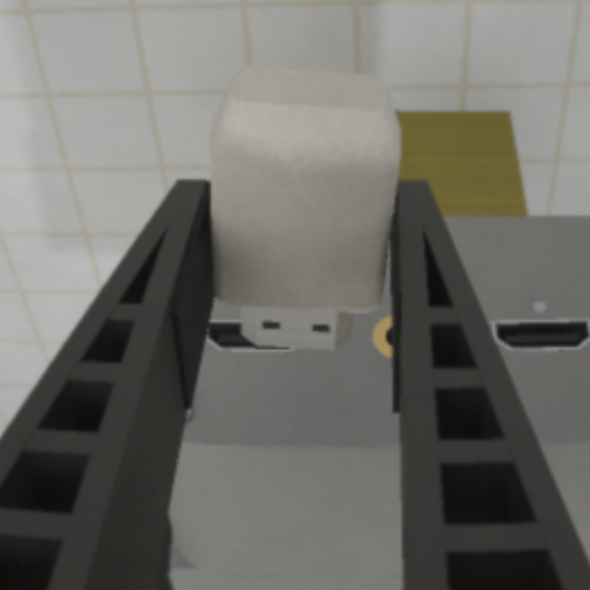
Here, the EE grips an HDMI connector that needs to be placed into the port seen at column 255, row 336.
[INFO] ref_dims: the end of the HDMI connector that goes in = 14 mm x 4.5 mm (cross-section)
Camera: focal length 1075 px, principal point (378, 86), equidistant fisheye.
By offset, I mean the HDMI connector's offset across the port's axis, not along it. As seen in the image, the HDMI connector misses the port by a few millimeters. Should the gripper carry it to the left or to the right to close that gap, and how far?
To the left, 5.5 mm
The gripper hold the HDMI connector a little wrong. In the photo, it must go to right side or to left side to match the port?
Left side
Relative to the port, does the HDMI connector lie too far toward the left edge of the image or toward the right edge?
It lies too far toward the right edge.
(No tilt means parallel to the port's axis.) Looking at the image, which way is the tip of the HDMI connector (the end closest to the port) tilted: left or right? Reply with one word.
left
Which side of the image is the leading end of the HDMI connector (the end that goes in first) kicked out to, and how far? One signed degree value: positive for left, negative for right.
3°
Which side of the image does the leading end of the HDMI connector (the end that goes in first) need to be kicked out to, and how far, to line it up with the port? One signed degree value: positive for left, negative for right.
-3°
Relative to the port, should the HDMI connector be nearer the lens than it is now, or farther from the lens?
Farther
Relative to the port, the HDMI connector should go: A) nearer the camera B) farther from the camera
B
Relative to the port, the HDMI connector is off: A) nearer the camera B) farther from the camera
A
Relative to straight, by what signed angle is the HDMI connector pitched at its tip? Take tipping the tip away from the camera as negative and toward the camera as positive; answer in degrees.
+4°
